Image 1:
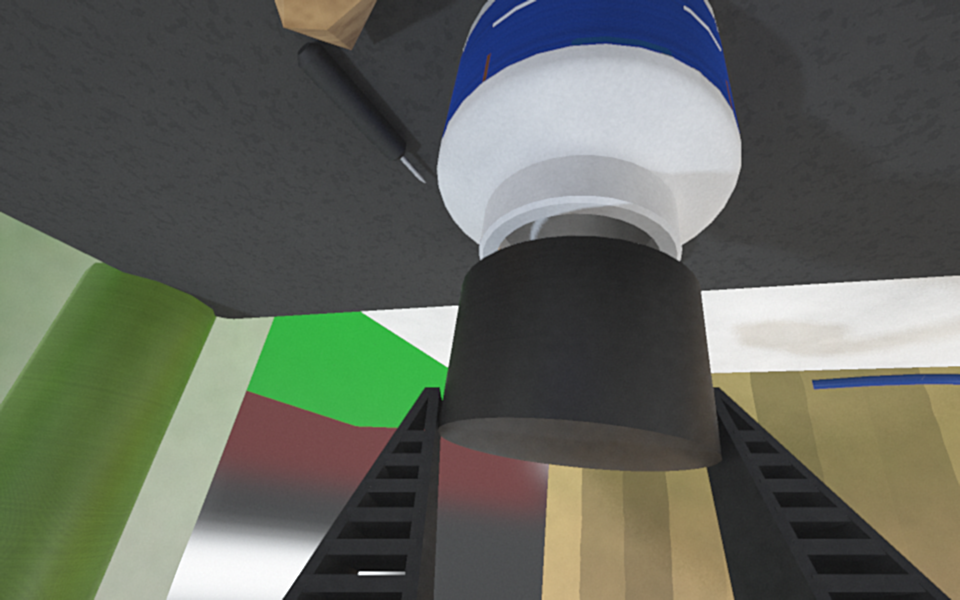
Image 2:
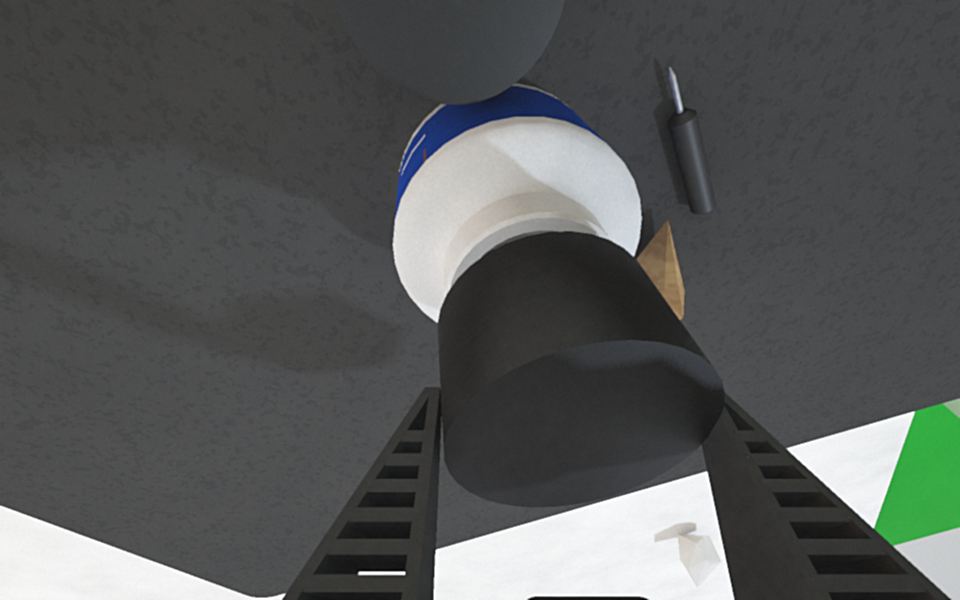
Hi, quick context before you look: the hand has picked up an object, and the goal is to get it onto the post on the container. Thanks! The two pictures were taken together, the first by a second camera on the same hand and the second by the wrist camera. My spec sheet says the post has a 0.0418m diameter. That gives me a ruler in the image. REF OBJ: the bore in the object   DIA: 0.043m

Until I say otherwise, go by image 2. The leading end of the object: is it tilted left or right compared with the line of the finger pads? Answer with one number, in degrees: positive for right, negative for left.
-7
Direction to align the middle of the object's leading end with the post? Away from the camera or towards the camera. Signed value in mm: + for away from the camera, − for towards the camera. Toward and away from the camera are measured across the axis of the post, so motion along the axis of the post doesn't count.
-1
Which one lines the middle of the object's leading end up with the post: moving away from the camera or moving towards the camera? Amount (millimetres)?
Towards, 1 mm
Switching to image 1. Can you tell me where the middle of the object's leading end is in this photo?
(574, 303)
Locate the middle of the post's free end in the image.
(575, 265)
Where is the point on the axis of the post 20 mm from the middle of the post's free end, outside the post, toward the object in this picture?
(572, 352)
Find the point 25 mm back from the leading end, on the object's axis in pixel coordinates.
(570, 428)
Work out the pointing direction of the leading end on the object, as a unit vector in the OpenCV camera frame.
[0.12, -0.89, 0.44]
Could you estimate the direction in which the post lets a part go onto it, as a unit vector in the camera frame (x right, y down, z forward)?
[0.12, -0.89, 0.44]
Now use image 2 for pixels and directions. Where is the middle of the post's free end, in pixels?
(535, 295)
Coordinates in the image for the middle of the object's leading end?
(544, 324)
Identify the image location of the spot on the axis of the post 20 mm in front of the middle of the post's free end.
(556, 357)
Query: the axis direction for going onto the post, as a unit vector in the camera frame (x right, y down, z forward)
[-0.12, -0.63, 0.76]
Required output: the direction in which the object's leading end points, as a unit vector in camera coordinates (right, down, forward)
[-0.12, -0.64, 0.76]
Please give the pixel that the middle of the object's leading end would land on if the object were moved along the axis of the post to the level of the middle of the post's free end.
(534, 297)
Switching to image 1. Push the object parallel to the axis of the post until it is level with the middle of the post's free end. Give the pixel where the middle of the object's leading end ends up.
(575, 263)
